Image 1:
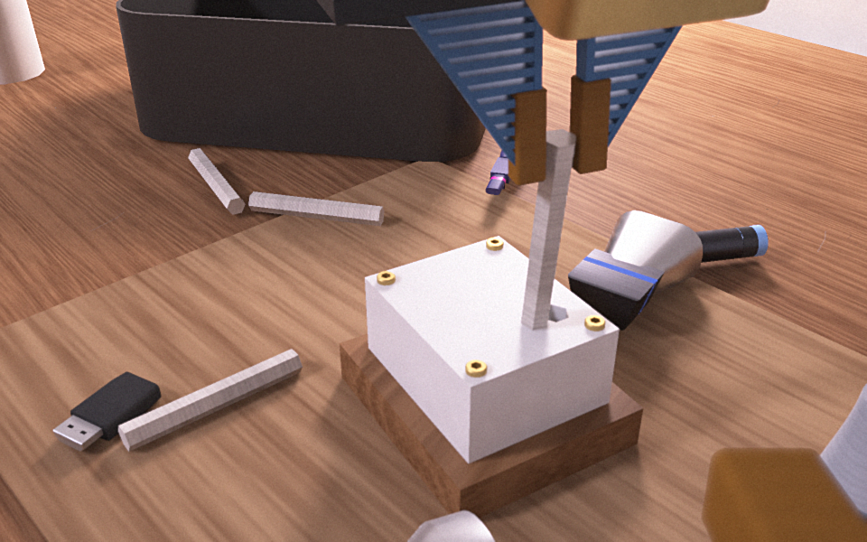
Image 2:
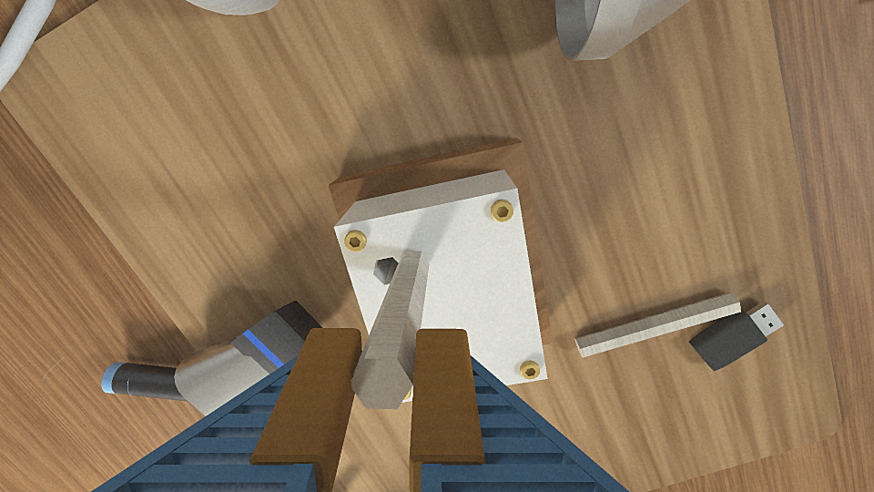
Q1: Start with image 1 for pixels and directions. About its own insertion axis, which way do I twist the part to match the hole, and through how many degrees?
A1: Counterclockwise, through 13 degrees.
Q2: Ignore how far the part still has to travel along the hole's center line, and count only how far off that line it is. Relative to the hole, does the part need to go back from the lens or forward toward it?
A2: Back from the lens, 6.1 mm.
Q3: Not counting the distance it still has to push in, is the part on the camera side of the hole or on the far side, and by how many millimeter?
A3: On the camera side, 6.1 mm.
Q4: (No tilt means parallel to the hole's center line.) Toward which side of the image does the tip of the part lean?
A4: Left
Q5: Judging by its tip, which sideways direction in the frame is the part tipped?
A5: Left
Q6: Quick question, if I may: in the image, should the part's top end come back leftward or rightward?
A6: It should come back 3° leftward.
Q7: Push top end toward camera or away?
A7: away
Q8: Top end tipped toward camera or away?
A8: toward
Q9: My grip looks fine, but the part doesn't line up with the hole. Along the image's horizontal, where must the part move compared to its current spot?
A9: To the right of it.
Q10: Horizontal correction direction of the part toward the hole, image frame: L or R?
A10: R
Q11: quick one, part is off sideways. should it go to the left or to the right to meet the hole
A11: to the right
